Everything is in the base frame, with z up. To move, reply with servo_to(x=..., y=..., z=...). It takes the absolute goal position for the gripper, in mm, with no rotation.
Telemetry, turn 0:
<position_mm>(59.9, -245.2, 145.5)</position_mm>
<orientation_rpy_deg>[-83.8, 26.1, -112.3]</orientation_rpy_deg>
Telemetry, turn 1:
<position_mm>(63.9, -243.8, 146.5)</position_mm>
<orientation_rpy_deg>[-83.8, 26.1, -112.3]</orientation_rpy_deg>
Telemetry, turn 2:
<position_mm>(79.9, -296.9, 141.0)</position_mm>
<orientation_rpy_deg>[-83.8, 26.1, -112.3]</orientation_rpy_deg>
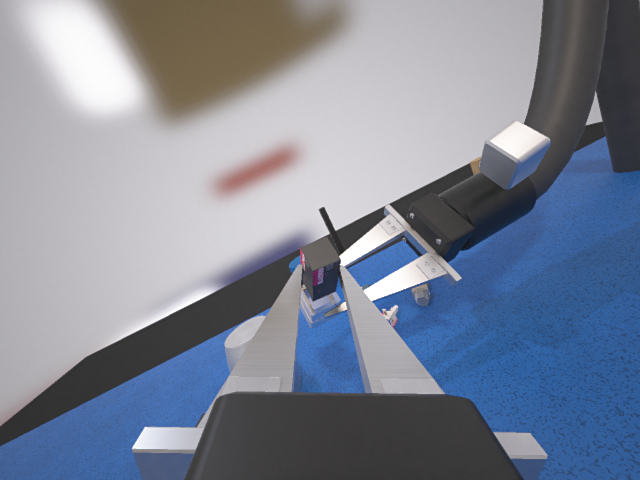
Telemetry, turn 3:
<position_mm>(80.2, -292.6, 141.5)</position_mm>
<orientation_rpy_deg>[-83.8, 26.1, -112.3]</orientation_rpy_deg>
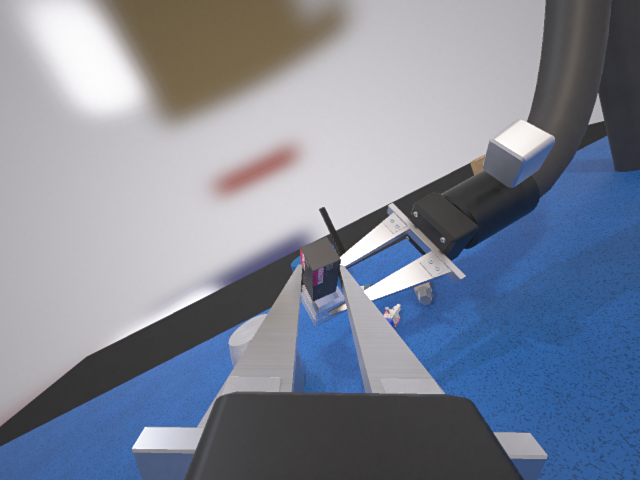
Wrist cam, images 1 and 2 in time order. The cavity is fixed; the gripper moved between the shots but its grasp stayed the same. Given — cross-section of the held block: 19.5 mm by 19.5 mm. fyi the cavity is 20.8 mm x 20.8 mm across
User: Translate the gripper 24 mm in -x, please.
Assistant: servo_to(x=56.2, y=-292.6, z=141.5)

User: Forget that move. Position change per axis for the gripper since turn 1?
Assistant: (16.3, -48.8, -5.0)

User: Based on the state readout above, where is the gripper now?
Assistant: (80.2, -292.6, 141.5)
